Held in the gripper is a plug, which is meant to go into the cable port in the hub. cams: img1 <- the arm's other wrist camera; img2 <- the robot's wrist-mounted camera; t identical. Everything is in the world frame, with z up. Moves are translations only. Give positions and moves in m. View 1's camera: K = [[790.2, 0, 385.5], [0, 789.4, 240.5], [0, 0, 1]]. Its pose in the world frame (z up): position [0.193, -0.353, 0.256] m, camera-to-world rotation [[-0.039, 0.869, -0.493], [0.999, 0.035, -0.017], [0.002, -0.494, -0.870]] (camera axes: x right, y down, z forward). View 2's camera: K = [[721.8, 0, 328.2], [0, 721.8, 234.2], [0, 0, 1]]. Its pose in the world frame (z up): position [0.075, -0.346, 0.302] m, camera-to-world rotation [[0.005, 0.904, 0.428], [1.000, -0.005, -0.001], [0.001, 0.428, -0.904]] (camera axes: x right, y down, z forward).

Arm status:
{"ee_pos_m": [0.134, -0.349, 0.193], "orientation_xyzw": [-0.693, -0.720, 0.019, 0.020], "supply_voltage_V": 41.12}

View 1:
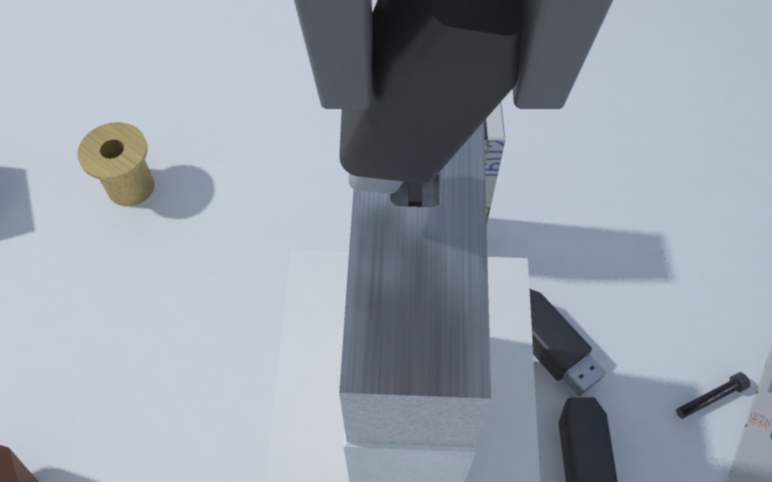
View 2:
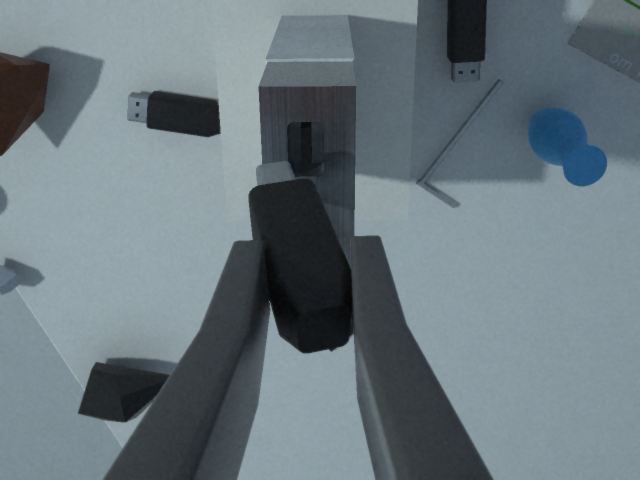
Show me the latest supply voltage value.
41.12 V
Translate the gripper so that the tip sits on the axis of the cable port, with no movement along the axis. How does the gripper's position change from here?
[-0.004, 0.006, 0.000]
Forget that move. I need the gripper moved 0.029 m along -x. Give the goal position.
[0.105, -0.349, 0.193]
